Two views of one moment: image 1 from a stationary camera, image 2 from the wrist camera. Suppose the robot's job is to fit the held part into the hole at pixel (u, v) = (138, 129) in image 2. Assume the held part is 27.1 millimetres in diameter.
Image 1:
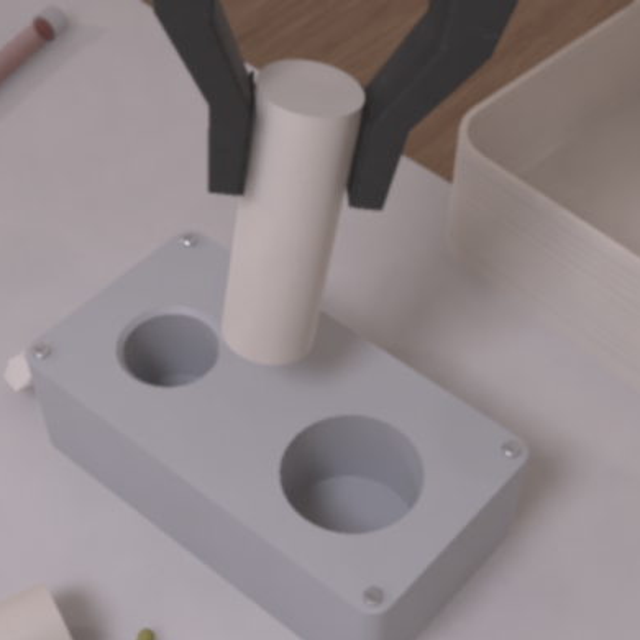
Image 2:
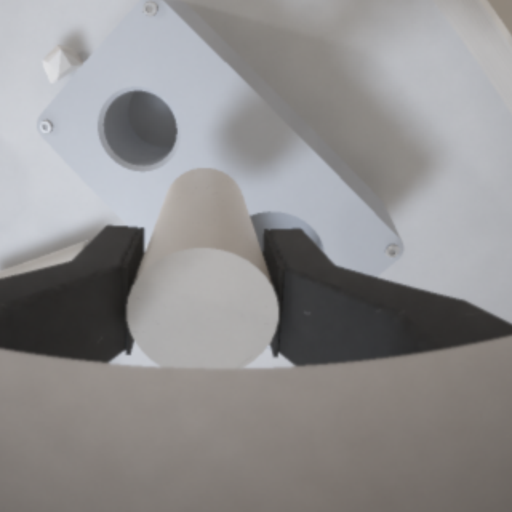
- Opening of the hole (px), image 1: (170, 345)
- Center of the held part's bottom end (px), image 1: (267, 333)
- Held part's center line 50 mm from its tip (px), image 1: (292, 190)
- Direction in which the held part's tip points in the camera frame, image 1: [-0.19, 0.69, 0.70]
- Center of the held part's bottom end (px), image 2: (204, 206)
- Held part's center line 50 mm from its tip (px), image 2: (203, 259)
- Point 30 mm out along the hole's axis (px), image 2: (111, 149)
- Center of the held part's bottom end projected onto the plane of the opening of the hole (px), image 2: (215, 181)
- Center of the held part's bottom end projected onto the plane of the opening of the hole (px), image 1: (269, 389)
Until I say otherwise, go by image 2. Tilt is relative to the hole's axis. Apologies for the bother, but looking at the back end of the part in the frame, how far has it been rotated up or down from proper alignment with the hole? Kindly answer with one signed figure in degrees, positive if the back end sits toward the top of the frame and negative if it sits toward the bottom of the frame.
+8°
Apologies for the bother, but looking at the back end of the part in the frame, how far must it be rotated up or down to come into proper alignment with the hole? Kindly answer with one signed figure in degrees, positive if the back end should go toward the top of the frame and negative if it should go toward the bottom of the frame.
-8°
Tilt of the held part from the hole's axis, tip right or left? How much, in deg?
Left, 9°
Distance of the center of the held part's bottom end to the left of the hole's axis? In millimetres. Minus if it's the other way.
-30.7
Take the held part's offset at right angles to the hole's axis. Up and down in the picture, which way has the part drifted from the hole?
Down
